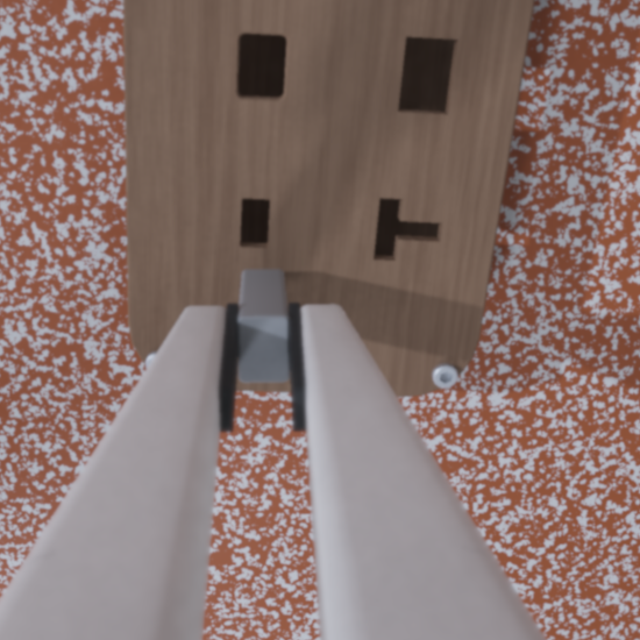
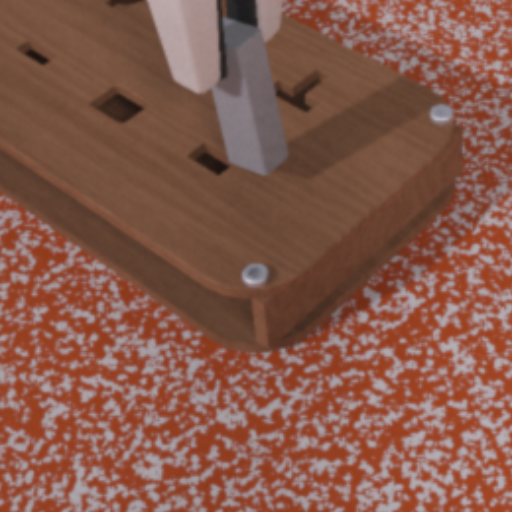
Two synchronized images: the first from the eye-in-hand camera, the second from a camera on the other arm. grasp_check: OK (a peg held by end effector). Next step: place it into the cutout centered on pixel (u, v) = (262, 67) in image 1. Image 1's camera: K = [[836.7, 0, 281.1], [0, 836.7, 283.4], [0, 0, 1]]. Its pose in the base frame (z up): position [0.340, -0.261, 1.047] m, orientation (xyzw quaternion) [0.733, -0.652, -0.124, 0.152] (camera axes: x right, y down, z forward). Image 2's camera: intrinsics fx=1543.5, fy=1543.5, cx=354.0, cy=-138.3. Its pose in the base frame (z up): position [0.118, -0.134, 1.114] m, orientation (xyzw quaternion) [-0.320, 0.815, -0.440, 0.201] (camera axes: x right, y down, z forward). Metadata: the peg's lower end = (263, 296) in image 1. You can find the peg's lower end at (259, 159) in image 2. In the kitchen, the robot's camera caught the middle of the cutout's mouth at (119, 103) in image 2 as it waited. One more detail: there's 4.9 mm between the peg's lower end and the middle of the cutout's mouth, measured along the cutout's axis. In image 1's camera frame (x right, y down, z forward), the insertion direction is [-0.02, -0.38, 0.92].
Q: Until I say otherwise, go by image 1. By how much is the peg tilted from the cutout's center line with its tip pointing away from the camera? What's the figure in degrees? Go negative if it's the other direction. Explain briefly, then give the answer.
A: If it were straight, the peg would be seen about 23° from end-on
It's seen about 15° from end-on
Its tail end leans 23 - 15 = 8° toward the camera, so its tip points away from the camera
Answer: 8
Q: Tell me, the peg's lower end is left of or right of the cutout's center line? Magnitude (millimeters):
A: Right, 0.7 mm
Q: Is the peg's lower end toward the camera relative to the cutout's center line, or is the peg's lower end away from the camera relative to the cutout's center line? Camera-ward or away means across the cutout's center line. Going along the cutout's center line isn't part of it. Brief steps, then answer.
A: Image 1: tip at (263, 296), cutout at (262, 67)
Image 2: tip at (259, 159), cutout at (119, 103)
Let g be the gap along the axis, d the offset away from image 1's camera, and s the offset to the right in image 1
s ≈ 0.7 mm
In image 1 it looks 37.4 mm out along the axis: 0.14 g + 0.99 d - 0.02 s = 37.4
In image 2 it looks -14.7 mm out along the axis: 0.77 g - 0.51 d + 0.39 s = -14.7
Solving: g = 5.1 mm, d = 37.1 mm
Answer: Away
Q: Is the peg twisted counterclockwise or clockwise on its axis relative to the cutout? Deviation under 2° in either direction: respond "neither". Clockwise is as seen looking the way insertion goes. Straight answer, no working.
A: Counterclockwise
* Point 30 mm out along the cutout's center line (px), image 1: (260, 102)
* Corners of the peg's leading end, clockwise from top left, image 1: (241, 269), (283, 268), (284, 323), (242, 323)
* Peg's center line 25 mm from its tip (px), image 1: (263, 343)
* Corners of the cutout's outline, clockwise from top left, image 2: (88, 102), (116, 83), (150, 103), (122, 123)
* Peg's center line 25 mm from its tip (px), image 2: (233, 46)
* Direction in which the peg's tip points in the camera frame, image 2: [0.15, 0.88, 0.44]
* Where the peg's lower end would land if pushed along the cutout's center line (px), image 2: (261, 179)
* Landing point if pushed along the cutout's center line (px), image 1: (263, 285)
